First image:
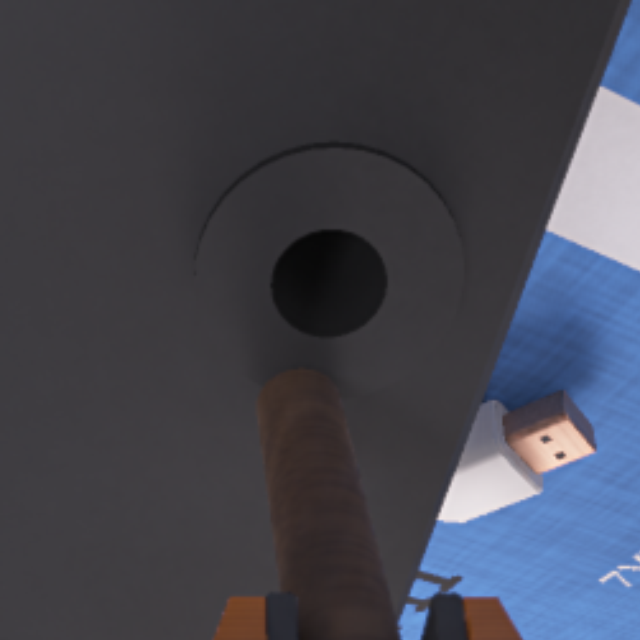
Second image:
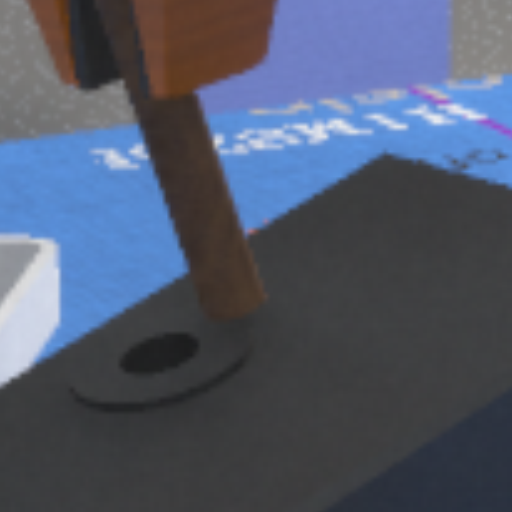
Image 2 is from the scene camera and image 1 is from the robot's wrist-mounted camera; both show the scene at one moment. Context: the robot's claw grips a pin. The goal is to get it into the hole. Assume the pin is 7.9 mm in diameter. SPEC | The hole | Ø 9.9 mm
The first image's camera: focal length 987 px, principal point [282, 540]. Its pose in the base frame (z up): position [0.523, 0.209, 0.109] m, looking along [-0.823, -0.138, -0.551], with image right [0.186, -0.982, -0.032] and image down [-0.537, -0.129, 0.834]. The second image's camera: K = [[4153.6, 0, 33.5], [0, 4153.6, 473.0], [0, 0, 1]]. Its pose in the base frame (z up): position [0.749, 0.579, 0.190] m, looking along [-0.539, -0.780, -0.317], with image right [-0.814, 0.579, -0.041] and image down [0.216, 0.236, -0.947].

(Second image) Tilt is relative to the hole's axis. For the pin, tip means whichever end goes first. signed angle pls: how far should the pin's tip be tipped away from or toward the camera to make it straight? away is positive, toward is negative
+3°

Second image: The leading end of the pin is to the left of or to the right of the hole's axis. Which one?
Right

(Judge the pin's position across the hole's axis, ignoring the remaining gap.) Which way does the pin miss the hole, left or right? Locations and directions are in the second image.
right

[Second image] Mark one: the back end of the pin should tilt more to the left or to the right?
right

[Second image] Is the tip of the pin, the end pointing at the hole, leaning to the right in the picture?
Yes

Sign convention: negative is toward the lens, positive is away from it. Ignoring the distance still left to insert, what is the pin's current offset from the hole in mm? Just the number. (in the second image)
6

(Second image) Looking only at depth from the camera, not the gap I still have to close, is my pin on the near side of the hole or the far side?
It's on the far side.
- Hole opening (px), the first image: [329, 285]
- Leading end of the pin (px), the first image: [298, 406]
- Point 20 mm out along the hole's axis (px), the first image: [345, 415]
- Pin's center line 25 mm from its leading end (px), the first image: [334, 593]
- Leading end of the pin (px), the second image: [234, 305]
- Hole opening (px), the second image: [159, 354]
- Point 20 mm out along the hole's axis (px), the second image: [115, 207]
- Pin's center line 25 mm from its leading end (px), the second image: [171, 120]
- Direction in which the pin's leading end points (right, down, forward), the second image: [0.32, 0.86, 0.41]
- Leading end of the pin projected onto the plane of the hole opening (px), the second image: [235, 308]
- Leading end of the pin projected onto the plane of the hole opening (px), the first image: [298, 403]

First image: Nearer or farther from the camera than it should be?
farther

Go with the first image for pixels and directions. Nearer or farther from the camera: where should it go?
nearer
